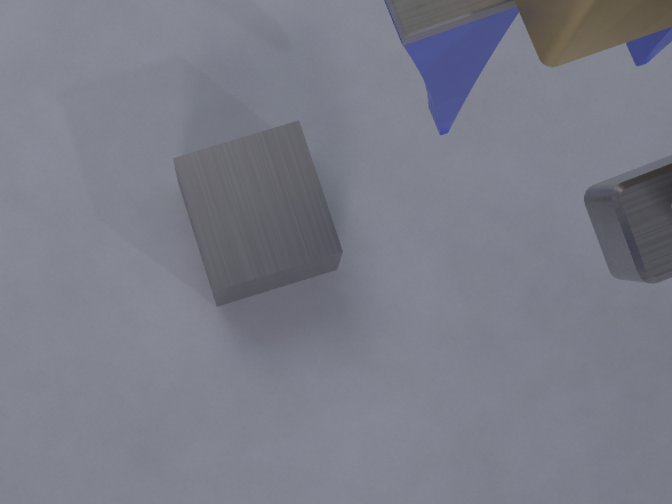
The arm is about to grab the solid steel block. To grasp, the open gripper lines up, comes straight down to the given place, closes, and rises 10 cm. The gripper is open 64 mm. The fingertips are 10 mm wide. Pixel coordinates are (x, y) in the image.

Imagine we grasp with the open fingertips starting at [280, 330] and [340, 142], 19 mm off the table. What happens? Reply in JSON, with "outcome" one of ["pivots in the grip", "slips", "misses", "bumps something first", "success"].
{"outcome": "slips"}
